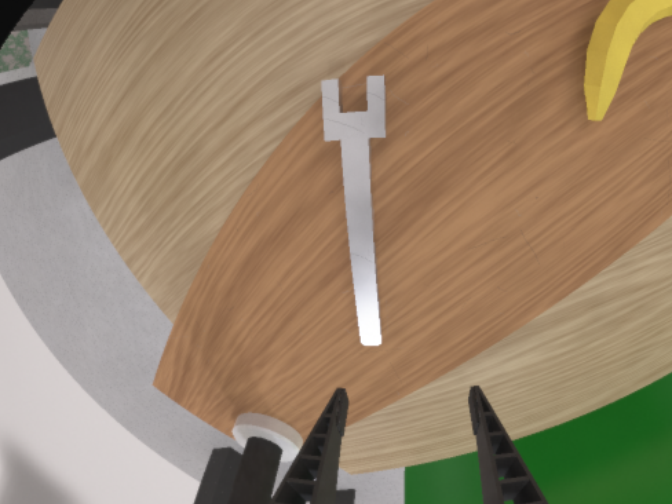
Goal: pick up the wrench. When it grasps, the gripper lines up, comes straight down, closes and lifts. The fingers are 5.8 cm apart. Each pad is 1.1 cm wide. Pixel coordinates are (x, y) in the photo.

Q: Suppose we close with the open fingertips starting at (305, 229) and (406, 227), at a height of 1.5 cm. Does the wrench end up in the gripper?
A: No
